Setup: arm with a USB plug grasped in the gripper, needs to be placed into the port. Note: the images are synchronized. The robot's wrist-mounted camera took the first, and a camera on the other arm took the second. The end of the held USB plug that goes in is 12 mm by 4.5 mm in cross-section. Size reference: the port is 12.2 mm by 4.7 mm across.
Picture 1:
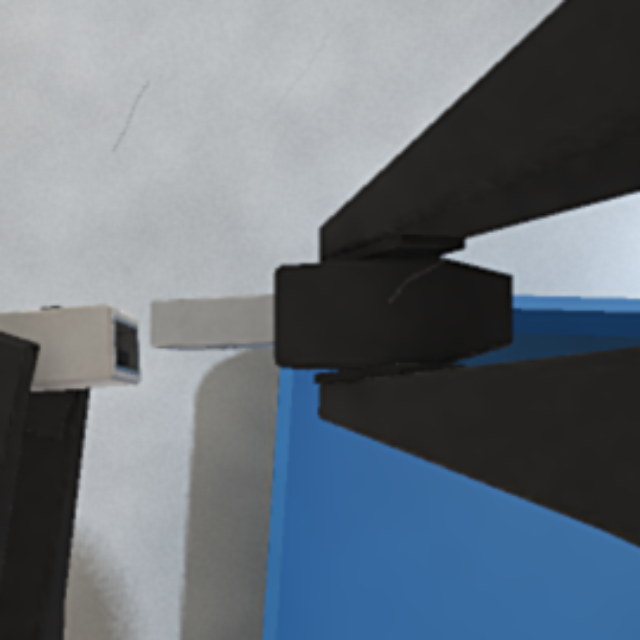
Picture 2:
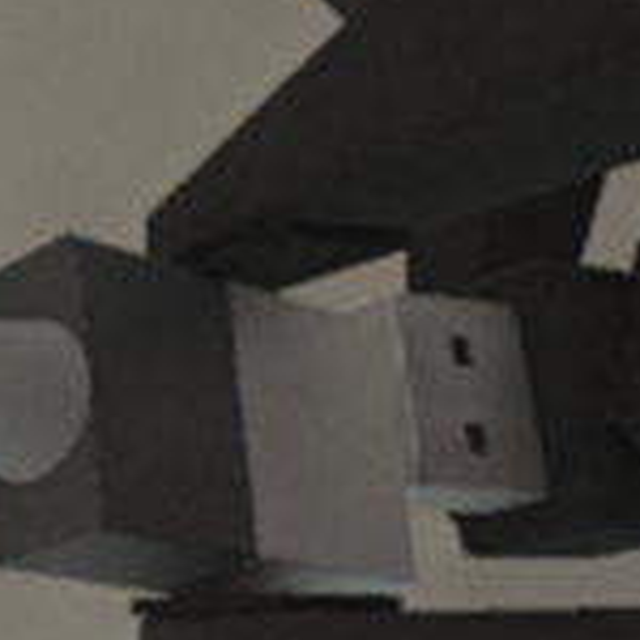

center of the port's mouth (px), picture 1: [127, 346]
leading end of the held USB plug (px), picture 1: [167, 326]
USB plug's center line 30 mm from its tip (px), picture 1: [495, 313]
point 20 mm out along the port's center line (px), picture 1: [320, 333]
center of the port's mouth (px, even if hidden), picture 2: [344, 473]
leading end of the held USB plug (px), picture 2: [373, 400]
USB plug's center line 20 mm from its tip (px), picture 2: [576, 415]
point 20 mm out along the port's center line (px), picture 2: [553, 520]
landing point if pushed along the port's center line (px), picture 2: [313, 385]
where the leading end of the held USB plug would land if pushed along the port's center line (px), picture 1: [115, 330]

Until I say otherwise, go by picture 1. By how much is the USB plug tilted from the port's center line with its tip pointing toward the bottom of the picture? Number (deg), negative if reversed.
-2

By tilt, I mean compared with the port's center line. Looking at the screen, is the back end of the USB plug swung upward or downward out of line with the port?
downward

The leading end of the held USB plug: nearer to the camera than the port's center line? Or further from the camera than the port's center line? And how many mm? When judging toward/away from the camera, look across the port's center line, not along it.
nearer, 5.5 mm

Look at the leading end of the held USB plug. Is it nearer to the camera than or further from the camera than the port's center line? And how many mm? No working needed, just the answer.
nearer, 5.5 mm

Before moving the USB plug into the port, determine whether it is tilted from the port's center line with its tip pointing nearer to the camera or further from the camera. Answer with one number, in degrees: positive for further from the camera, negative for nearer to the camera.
6

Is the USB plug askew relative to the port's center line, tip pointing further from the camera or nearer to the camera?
further
